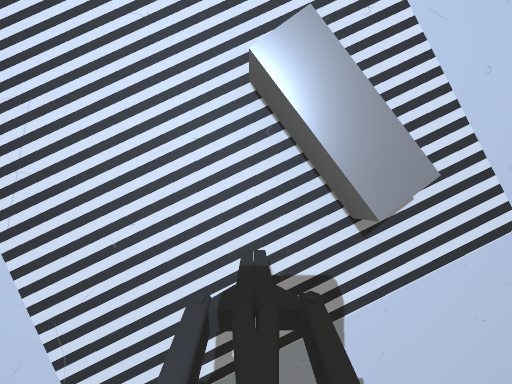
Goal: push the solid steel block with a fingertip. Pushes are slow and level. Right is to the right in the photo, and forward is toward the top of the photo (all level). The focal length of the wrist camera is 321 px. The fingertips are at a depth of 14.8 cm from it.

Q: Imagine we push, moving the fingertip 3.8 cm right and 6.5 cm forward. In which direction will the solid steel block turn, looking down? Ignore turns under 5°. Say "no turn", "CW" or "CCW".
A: no turn

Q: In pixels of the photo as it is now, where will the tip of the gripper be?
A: (334, 120)

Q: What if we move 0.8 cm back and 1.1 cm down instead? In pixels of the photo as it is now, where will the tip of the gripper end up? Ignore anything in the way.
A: (253, 272)

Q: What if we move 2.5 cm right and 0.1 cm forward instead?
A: (307, 257)

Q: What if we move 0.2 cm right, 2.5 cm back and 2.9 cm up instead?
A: (259, 341)
